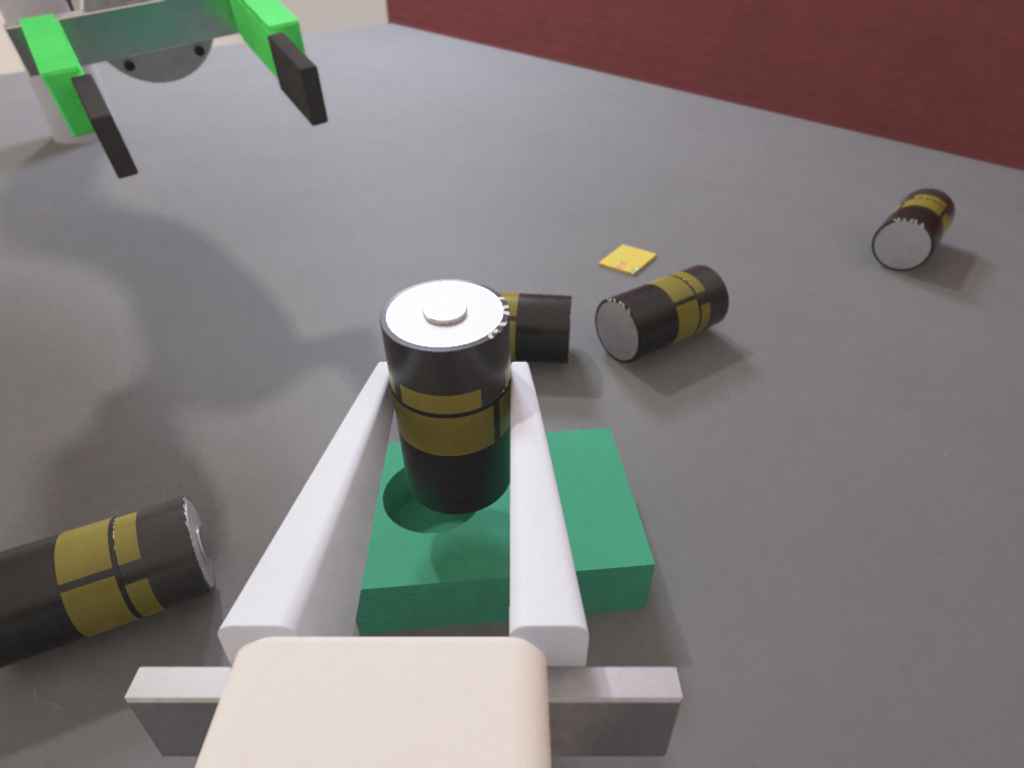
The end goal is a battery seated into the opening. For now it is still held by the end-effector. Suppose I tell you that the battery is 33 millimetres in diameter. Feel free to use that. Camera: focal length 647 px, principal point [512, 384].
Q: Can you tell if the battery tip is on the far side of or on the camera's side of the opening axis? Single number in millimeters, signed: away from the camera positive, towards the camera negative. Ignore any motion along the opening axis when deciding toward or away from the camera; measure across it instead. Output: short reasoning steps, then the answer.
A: Tip at [459, 473], opening at [433, 493]
Gap along the axis ≈ 17.5 mm
Pushed straight in, it lands at [462, 510]
Its miss has a component of 20.4 px towards the camera
Scale that way ≈ 2.22 px/mm
Offset = 20.4 / 2.22 = 9.2 mm
Final answer: -9.2
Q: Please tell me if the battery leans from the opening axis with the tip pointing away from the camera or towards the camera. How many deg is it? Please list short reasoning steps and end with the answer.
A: If it were straight, the battery would be seen about 45° from end-on
It's seen about 42° from end-on
Its top leans 45 - 42 = 3° towards the camera, so its tip points away from the camera
Final answer: away, 3°
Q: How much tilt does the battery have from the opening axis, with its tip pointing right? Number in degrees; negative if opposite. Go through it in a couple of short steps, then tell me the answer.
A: Tip at [459, 473]
50 mm back along its center line: [448, 346]
If it were straight, that would be at [449, 341]
The difference has a component of 2.2 px left
At about 3.76 px/mm, that's 2.2 / 3.76 = 0.6 mm
Its top leans asin(0.6 / 50) = 1° that way, so its tip points right
Final answer: +1
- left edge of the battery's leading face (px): [407, 479]
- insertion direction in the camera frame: [0.00, 0.79, 0.61]
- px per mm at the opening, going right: 3.0
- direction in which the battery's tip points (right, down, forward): [0.01, 0.76, 0.65]
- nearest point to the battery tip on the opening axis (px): [429, 456]
